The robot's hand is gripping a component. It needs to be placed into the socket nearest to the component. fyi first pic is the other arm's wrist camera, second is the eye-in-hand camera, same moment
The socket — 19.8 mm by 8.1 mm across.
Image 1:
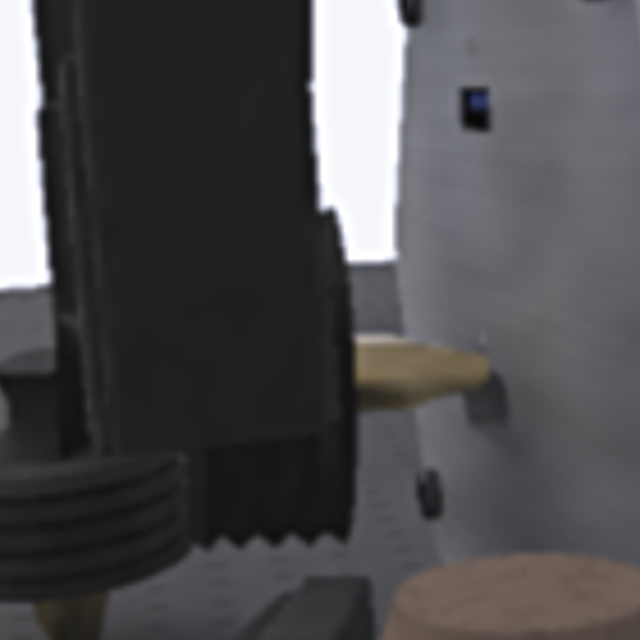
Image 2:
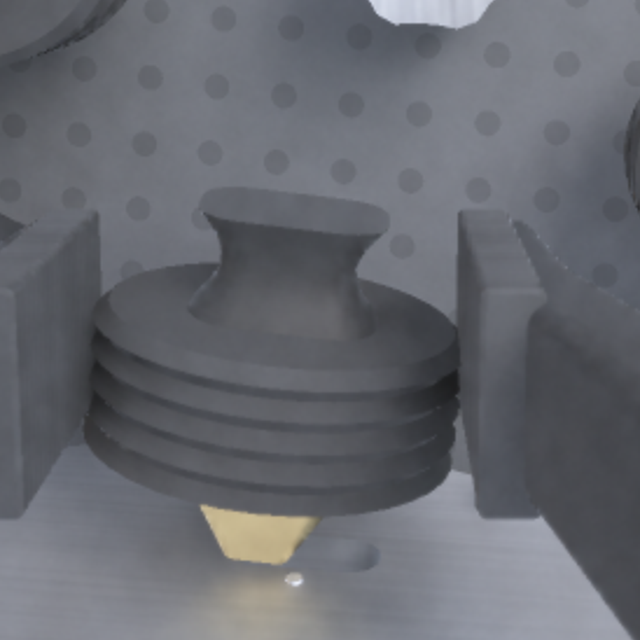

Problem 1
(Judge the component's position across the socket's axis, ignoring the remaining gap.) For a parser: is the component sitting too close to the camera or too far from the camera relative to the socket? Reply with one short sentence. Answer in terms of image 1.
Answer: It is too close to the camera.
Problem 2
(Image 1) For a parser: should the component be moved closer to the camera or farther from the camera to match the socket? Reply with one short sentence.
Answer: It should be moved farther from the camera.
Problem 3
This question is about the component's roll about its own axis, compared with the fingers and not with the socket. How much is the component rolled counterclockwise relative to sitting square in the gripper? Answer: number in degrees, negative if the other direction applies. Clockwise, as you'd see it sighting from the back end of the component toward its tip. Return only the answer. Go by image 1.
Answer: 0
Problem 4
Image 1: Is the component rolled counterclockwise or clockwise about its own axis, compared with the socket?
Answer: counterclockwise
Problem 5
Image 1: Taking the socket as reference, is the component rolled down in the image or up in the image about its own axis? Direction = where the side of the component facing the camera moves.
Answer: up
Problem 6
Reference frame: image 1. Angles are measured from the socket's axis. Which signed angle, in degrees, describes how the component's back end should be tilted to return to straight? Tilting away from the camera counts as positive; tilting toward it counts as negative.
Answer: -5°
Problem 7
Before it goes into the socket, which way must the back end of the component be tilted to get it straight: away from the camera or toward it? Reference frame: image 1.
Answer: The back end must be tilted 5° toward the camera.
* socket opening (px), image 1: (485, 401)
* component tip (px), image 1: (481, 369)
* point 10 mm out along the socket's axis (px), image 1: (396, 410)
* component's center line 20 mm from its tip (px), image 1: (293, 375)
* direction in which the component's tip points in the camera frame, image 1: [0.97, -0.04, 0.24]
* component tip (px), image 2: (256, 554)
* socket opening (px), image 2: (303, 551)
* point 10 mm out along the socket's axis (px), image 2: (305, 477)
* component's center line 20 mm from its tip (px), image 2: (273, 403)
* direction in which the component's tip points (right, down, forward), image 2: [-0.12, 0.97, 0.20]
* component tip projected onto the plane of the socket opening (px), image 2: (256, 567)
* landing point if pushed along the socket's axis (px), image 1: (496, 367)
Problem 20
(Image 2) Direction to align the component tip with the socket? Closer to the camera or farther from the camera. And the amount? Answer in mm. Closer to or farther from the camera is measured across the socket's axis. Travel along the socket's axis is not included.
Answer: 3.7 mm farther
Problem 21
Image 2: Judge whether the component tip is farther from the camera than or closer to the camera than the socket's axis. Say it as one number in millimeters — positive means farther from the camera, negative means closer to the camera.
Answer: -3.7
